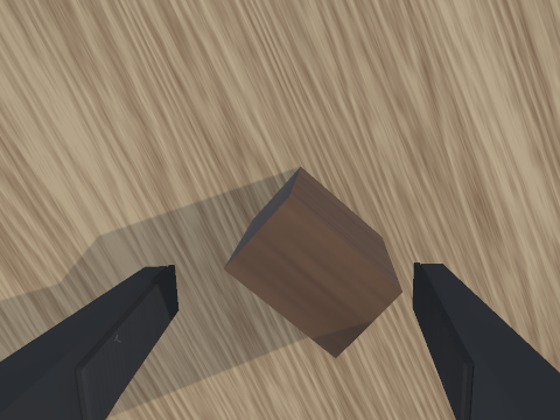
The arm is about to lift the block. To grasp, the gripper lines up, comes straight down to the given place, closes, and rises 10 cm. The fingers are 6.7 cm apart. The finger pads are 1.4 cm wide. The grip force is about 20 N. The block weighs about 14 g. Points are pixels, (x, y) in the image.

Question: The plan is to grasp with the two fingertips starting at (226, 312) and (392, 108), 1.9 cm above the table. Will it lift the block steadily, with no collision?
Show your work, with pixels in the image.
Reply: Way in: clear.
The fingers overlap it by 1.3 cm from their tips.
Width at the pads: 2.3 cm
Once gripped, the pads press on it head-on.
Weight: about 14 g
Center of mass: (316, 250), 0.8 cm horizontally from the middle of where it's gripped
The pads can hold that.
Answer: Yes
